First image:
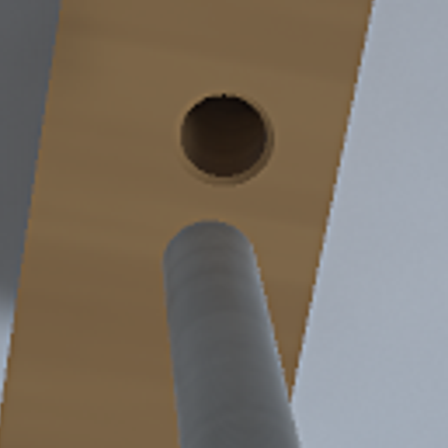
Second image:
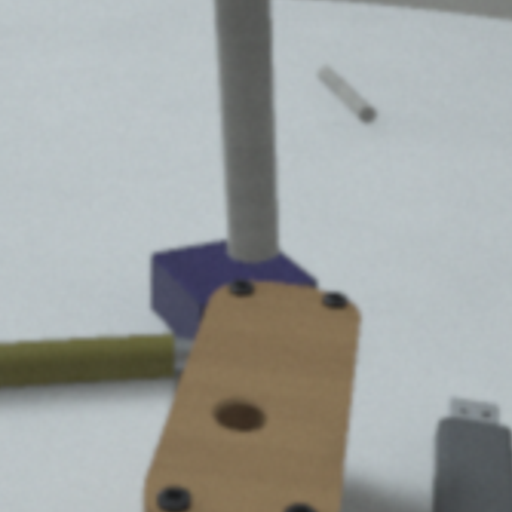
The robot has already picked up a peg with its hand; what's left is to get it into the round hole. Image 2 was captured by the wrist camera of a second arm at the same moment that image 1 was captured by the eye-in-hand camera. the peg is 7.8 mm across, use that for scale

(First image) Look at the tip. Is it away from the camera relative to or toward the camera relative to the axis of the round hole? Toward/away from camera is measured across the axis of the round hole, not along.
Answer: Away
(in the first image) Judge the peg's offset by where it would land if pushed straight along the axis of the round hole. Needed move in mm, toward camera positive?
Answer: 1.2 mm
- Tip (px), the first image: (208, 264)
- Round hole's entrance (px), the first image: (223, 138)
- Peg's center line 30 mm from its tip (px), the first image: (238, 441)
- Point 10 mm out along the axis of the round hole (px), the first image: (218, 172)
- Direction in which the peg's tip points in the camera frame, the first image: [-0.12, -0.30, 0.95]
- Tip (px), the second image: (254, 250)
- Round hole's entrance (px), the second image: (242, 414)
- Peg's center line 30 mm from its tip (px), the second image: (245, 58)
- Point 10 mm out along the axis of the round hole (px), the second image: (245, 362)
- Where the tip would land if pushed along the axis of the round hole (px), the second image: (241, 410)
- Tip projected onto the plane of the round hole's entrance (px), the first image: (223, 150)
